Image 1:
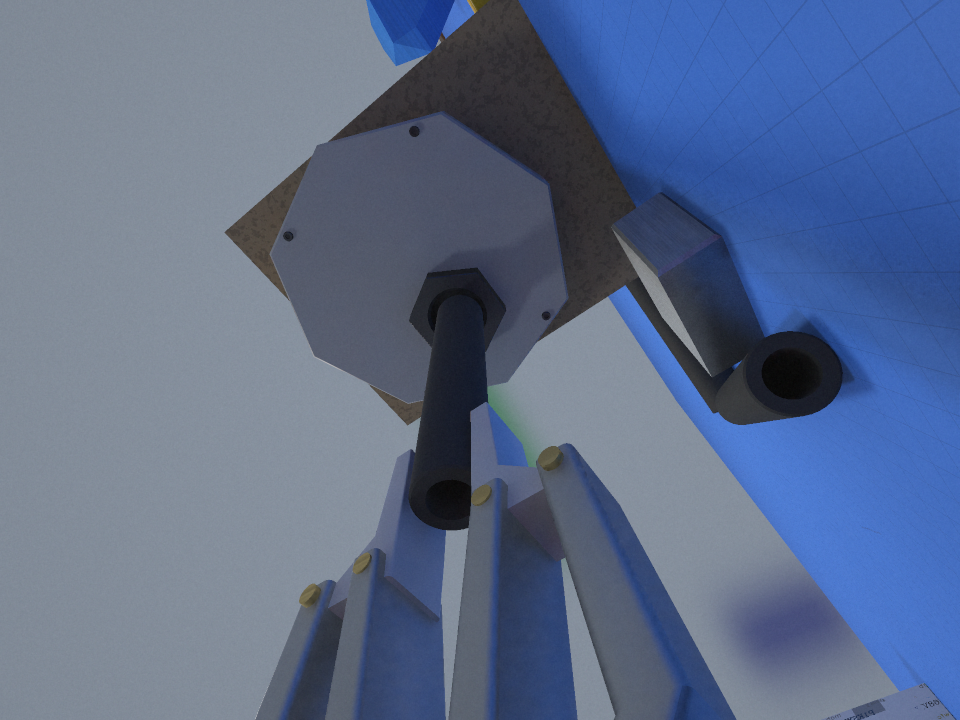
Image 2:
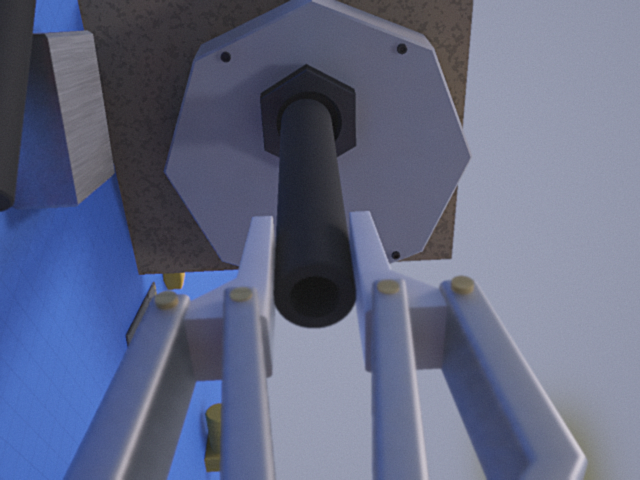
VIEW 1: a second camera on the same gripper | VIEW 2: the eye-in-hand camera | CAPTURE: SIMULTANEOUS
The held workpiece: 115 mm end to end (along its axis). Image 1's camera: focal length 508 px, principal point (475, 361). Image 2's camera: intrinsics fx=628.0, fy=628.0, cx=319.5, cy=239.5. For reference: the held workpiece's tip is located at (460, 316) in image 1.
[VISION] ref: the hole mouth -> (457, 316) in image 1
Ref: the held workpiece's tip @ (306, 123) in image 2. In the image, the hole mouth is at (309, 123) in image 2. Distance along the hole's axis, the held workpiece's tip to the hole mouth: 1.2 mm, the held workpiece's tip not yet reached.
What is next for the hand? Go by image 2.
It's lined up and straight, so slide it straight in.
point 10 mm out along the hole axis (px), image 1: (456, 325)
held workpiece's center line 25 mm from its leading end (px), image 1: (458, 340)
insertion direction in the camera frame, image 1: [-0.01, -0.45, 0.89]
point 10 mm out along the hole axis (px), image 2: (309, 132)
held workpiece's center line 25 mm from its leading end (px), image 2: (307, 148)
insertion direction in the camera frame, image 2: [-0.04, -0.51, 0.86]
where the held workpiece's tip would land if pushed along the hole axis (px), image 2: (306, 122)
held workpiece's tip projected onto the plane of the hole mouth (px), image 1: (460, 315)
